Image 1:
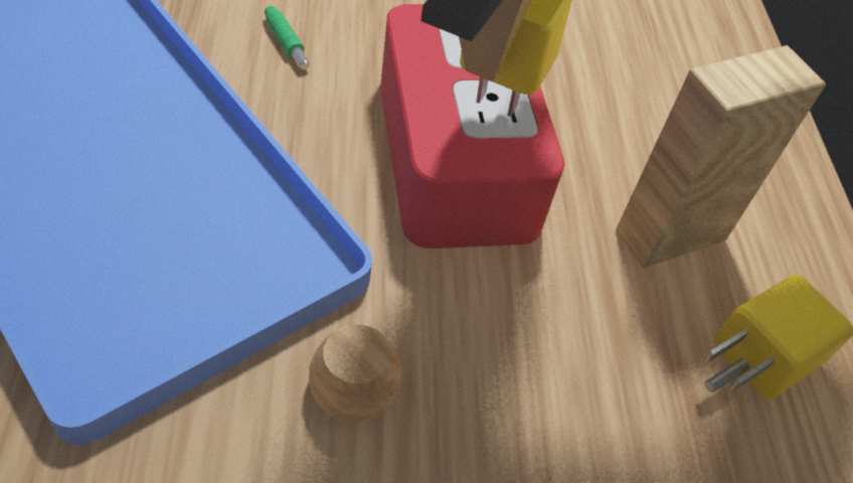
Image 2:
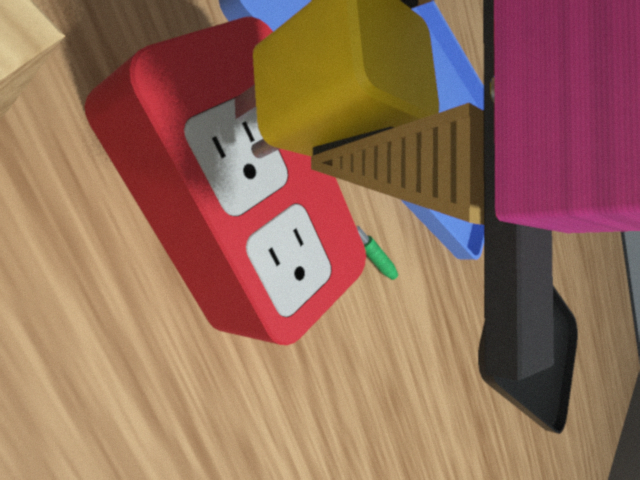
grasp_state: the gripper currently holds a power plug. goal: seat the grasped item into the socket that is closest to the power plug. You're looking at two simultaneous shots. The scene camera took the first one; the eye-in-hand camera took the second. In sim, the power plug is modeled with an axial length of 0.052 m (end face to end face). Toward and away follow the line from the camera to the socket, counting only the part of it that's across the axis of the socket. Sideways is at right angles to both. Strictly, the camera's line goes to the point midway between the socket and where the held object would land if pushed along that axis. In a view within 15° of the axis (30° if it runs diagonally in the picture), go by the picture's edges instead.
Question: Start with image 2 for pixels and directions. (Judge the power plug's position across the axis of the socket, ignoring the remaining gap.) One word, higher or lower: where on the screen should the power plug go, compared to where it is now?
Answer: lower
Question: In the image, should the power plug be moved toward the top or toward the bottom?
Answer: Bottom
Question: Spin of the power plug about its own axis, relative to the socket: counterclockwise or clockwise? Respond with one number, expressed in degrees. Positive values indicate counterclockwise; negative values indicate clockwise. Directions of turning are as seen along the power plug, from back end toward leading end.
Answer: -34
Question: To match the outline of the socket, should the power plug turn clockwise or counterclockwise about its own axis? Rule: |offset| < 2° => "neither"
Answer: Counterclockwise
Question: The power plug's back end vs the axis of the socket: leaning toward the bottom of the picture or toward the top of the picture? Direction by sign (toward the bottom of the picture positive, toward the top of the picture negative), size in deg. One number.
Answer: -7
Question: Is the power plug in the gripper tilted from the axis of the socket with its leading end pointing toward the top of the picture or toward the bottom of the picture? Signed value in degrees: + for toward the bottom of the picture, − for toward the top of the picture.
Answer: 7
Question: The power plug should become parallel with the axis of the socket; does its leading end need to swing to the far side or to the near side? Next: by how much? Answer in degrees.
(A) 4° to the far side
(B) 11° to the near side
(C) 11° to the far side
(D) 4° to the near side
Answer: A
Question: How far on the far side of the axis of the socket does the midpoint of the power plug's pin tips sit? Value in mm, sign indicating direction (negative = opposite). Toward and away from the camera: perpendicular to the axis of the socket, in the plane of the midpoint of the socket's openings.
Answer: -1
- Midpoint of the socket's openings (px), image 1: (494, 107)
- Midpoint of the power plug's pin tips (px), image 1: (502, 95)
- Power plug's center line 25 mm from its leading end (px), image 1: (511, 47)
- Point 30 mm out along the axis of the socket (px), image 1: (509, 46)
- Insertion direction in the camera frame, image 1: [-0.11, 0.61, 0.78]
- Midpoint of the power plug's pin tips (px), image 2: (255, 132)
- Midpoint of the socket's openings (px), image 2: (241, 154)
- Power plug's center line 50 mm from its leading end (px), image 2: (393, 52)
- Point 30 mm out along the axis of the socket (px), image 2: (305, 135)
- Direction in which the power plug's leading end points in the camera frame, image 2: [-0.69, 0.17, 0.70]
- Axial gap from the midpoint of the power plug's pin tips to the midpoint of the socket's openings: 11 mm
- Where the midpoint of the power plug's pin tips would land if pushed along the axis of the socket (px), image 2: (234, 139)
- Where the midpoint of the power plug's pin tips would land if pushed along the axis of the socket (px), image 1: (496, 116)
